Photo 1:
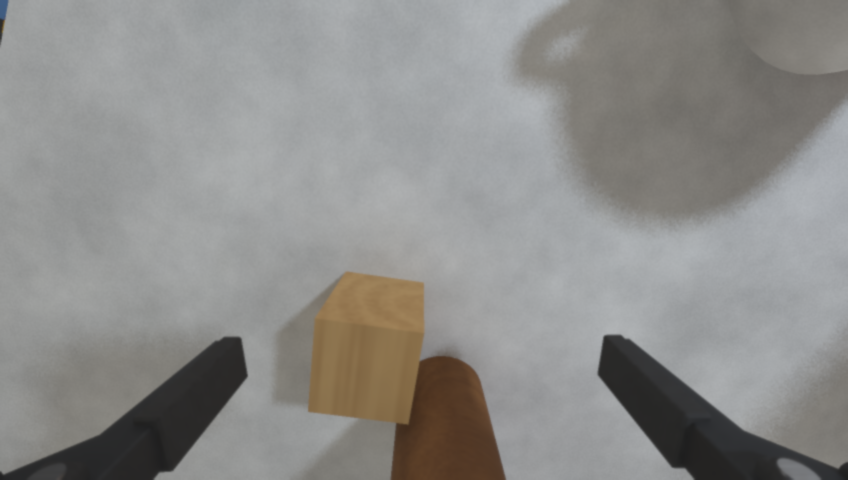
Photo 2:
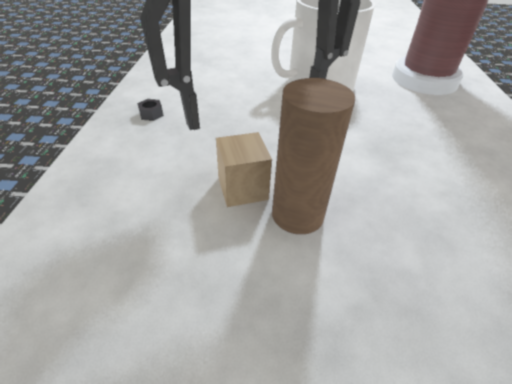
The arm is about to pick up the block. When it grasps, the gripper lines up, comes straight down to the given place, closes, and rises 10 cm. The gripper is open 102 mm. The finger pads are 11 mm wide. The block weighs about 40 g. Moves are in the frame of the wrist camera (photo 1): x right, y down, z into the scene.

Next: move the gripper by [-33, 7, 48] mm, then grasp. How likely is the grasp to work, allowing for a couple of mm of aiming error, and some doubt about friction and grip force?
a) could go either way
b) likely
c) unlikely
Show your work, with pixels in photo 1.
Open fingertips: [232, 331] and [464, 330]
Their height above the table: 18 mm
Way in: clear.
The fingers overlap it by 27 mm from their tips.
Width at the pads: 37 mm
Once gripped, the pads press on it head-on.
Weight: about 40 g
Center of mass: [373, 338], 1 mm horizontally from the middle of where it's gripped
The pads can hold that.
Answer: b

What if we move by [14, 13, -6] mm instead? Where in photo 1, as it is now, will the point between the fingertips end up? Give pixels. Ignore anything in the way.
[475, 414]

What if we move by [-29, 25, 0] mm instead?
[322, 443]

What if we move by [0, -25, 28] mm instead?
[423, 261]

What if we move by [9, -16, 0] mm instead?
[453, 298]

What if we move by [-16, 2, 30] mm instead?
[380, 333]

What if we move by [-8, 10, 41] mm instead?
[405, 344]
